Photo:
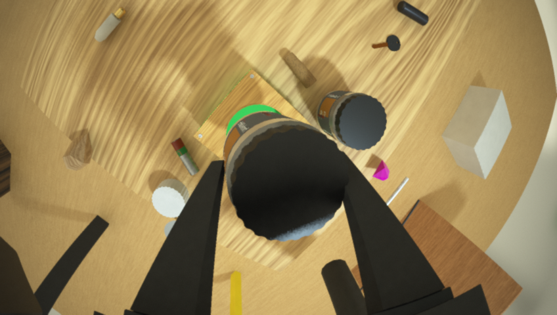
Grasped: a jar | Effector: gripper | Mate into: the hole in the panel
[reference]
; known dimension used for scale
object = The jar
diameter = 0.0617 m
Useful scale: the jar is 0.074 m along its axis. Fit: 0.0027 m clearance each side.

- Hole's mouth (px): [258, 137]
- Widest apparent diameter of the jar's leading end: 74 px
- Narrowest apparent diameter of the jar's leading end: 70 px
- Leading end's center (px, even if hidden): [263, 150]
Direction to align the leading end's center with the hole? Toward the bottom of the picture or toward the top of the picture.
Down
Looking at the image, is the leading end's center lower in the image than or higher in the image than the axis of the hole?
Higher
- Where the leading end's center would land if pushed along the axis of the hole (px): [258, 133]
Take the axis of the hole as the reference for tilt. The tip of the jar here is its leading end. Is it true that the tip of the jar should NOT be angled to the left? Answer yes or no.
yes
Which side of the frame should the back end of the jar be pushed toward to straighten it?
Left
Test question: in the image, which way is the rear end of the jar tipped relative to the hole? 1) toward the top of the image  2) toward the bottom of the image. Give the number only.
1
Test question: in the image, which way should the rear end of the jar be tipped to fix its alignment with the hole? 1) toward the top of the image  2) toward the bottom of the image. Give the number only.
2
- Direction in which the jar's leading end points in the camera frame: [-0.24, -0.27, 0.93]
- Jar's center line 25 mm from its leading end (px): [270, 160]
